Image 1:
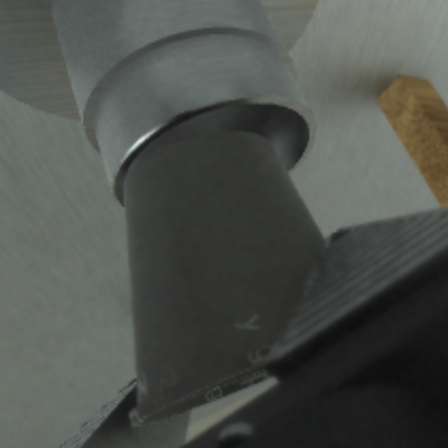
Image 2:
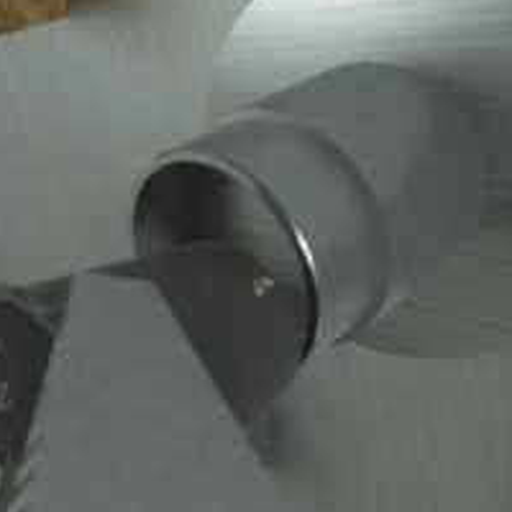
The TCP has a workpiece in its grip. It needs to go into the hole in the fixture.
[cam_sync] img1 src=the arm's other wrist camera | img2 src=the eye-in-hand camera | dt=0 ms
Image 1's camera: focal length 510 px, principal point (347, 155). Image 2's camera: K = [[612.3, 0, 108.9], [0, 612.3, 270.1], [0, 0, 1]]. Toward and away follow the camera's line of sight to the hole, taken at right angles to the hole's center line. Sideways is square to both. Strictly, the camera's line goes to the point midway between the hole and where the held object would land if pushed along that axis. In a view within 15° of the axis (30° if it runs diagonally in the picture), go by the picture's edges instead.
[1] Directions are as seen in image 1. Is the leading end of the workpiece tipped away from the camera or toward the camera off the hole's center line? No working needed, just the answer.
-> Toward
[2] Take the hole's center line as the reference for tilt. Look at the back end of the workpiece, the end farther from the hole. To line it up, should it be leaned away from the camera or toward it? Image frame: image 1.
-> Toward it
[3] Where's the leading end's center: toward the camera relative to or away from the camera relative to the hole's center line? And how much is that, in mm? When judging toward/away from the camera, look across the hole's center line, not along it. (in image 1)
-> 9 mm toward
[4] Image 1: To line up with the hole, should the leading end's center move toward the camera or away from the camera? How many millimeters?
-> 9 mm away
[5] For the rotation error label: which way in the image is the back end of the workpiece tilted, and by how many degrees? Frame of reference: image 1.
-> Left, 4°
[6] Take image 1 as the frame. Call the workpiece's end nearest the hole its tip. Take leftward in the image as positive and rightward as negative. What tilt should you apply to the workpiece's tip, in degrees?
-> 4°
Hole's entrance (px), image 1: (223, 165)
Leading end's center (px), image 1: (202, 172)
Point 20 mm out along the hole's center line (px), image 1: (254, 240)
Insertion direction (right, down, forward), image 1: [-0.44, -0.79, 0.43]
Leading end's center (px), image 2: (226, 322)
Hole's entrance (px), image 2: (210, 271)
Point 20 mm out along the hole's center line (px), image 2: (131, 318)
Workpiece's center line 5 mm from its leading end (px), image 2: (208, 333)
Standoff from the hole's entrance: 5 mm
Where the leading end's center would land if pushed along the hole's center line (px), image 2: (243, 311)
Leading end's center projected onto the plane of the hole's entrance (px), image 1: (195, 155)
